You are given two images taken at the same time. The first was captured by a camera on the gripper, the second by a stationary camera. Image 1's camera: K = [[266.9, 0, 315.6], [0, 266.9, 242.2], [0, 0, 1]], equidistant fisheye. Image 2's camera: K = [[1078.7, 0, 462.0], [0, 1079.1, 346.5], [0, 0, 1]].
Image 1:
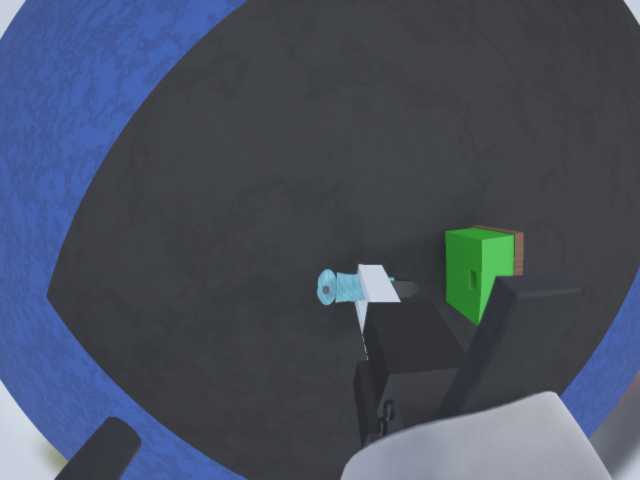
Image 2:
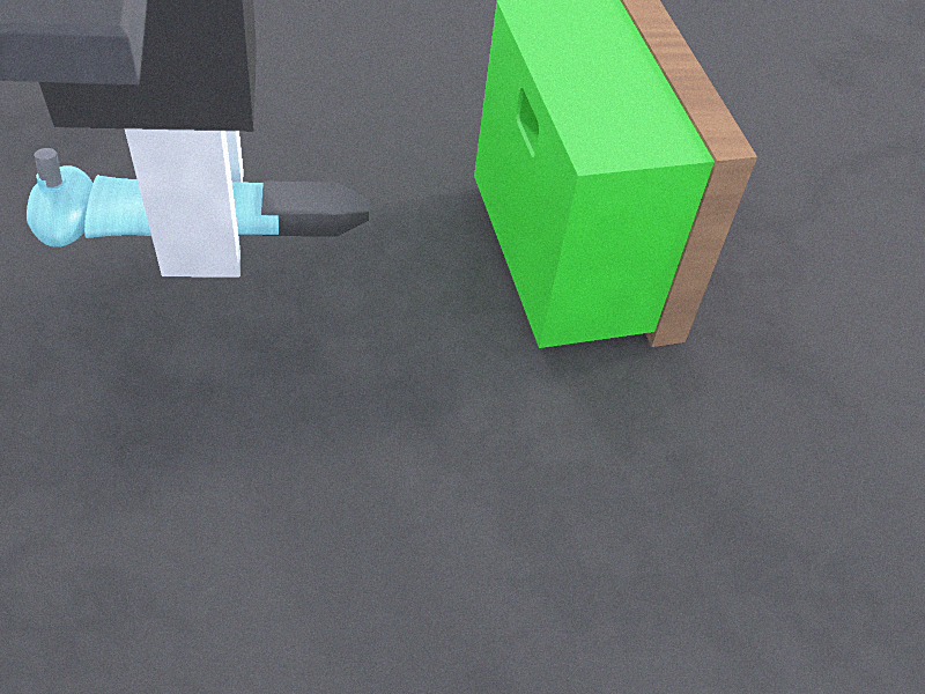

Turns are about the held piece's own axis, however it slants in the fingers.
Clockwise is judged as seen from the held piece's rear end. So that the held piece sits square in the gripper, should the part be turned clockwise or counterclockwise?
Clockwise
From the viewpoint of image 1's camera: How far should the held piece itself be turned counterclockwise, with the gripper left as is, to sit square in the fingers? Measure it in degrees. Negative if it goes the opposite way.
-19.8
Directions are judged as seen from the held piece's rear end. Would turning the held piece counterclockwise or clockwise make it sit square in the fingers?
Clockwise
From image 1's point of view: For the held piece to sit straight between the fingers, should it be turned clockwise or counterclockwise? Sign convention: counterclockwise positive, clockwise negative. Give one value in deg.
-19.8
